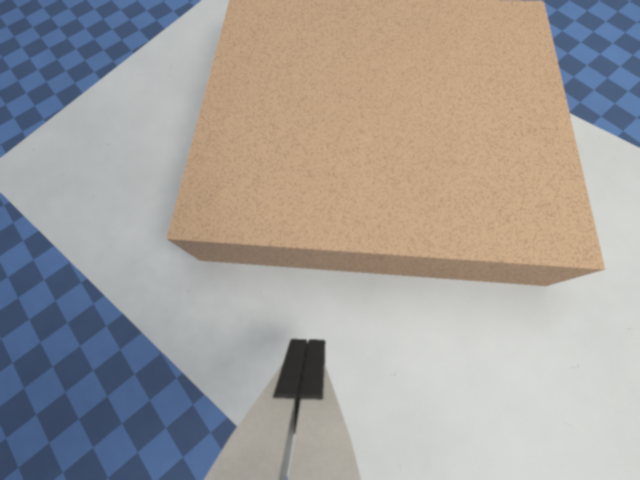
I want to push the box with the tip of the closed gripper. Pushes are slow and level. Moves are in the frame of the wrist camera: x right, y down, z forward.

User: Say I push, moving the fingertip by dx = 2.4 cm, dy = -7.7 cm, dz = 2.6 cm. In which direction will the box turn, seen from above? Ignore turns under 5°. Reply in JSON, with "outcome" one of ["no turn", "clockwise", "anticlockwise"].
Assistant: {"outcome": "no turn"}
